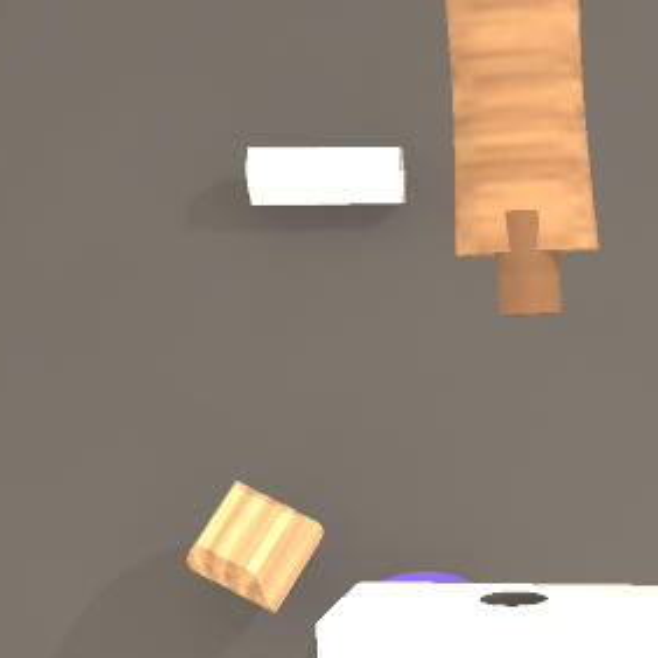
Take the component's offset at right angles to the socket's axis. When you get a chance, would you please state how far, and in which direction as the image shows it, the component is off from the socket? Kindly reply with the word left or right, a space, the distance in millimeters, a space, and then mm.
right 2 mm

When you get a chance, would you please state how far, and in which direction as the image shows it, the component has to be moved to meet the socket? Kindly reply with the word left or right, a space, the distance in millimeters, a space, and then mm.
left 2 mm

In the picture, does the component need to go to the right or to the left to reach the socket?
It needs to go to the left.

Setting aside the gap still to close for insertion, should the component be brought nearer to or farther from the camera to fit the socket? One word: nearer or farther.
farther

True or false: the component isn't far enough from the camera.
True

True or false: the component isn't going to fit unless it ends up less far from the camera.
False

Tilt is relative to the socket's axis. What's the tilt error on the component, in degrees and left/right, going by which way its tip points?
3° right
